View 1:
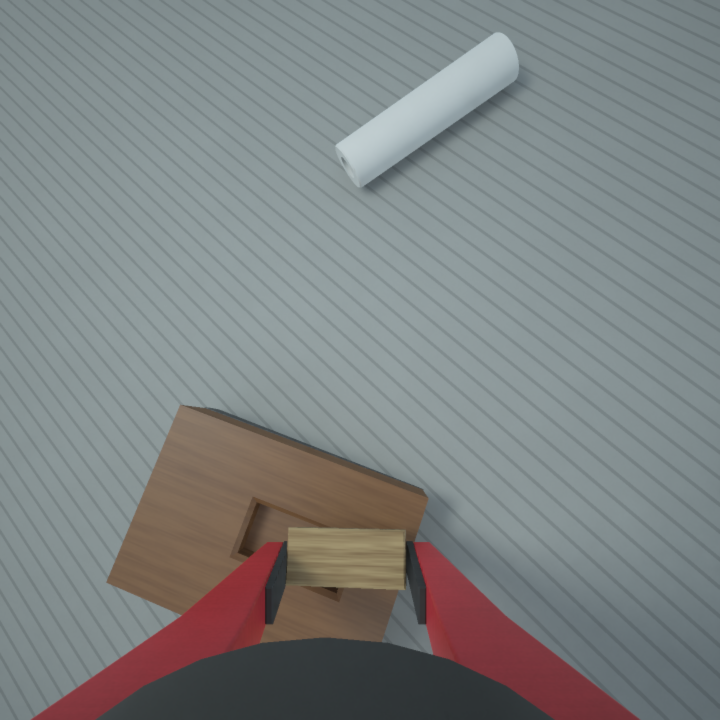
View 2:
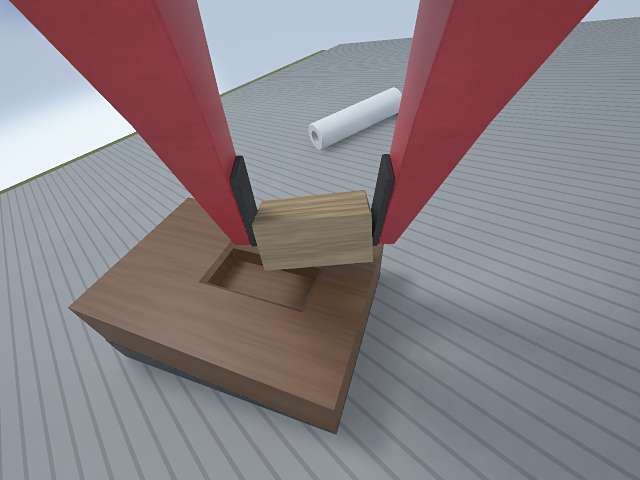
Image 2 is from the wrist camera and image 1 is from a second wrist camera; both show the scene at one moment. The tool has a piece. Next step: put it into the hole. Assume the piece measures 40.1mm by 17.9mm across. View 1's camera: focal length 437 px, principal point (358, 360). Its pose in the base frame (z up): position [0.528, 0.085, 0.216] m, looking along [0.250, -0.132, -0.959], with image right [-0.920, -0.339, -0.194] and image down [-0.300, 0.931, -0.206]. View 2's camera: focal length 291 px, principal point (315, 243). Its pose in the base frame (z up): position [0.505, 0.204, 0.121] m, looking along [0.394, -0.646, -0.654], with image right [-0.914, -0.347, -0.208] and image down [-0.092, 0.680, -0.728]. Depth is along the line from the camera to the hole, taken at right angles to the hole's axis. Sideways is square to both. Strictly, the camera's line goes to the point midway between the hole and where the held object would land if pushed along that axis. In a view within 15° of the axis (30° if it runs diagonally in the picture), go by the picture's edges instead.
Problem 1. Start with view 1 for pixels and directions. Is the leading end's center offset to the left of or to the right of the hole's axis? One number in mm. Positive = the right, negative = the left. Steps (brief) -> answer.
Leading end at (352, 553), hole at (294, 548)
Gap along the axis ≈ 9.6 mm
Pushed straight in, it lands at (354, 546)
Its miss has a component of 52.9 px to the right
Scale that way ≈ 2.52 px/mm
Offset = 52.9 / 2.52 = 21.0 mm
So: 21.0
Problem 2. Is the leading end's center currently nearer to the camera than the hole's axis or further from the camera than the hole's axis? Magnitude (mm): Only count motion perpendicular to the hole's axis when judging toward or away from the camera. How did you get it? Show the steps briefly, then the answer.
View 1: leading end at (352, 553), hole at (294, 548)
View 2: leading end at (318, 253), hole at (262, 272)
Let g be the gap along the axis, d the offset away from view 1's camera, and s the offset to the right in view 1
s ≈ 21.0 mm
In view 1 it looks -11.6 mm out along the axis: 0.3 g + 0.94 d - 0.17 s = -11.6
In view 2 it looks 0.6 mm out along the axis: 0.67 g - 0.5 d - 0.55 s = 0.6
Solving: g = 9.5 mm, d = -11.6 mm
So: 11.6 mm nearer
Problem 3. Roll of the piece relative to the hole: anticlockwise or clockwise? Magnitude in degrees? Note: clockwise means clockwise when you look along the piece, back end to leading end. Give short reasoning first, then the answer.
Across its leading end, its midline runs from (352, 577) to (353, 529)
Matched to the hole, that would run from (344, 576) to (360, 531)
So it's rolled about 20° anticlockwise
So: 20° anticlockwise
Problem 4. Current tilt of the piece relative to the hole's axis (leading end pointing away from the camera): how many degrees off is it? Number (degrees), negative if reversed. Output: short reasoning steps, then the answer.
Leading end at (352, 553)
20 mm back along its center line: (345, 557)
If it were straight, that would be at (348, 570)
The difference has a component of 8.8 px nearer to the camera
At about 3.12 px/mm, that's 8.8 / 3.12 = 2.8 mm
Its back end leans asin(2.8 / 20) = 8° that way, so its leading end points further from the camera
So: 8
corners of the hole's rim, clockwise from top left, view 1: (255, 502), (354, 542), (336, 595), (235, 554)
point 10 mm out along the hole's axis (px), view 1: (289, 555)
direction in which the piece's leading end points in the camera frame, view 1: [0.12, 0.34, 0.93]
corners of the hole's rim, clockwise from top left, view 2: (232, 245), (320, 265), (300, 307), (205, 279)
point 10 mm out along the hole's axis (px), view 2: (257, 256)
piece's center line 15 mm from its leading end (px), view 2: (313, 220)
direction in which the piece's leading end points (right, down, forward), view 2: [0.13, 0.82, 0.55]
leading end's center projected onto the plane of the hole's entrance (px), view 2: (319, 269)
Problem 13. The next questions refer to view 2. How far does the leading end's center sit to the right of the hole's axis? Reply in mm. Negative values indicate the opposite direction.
23.6
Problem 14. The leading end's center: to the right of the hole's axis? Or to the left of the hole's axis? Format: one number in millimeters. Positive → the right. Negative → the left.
23.6
